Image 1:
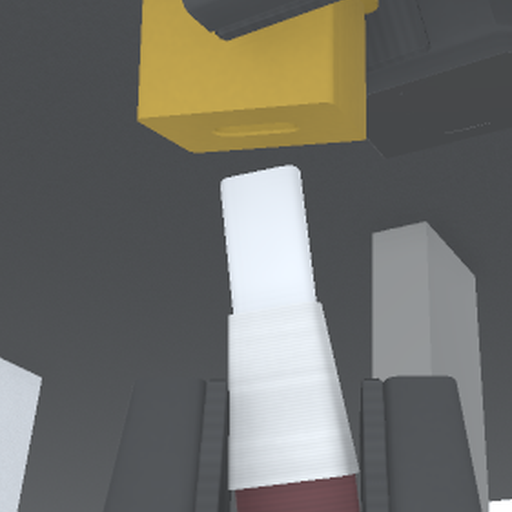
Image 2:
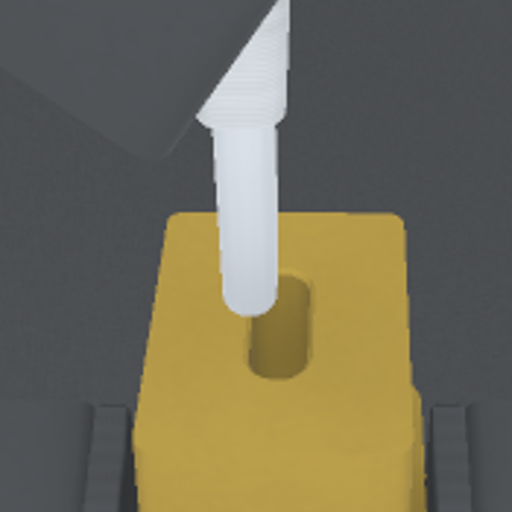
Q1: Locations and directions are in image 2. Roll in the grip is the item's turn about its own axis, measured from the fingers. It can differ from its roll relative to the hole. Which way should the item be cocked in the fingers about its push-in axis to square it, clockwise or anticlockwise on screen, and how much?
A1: clockwise, 17°
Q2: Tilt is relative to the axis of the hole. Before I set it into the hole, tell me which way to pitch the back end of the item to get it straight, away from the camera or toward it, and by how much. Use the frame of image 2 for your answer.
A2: Away from the camera by 7°
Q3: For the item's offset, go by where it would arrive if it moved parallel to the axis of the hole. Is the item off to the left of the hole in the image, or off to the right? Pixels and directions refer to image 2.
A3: It's off to the left.
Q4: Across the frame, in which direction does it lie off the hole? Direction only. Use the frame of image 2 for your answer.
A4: left
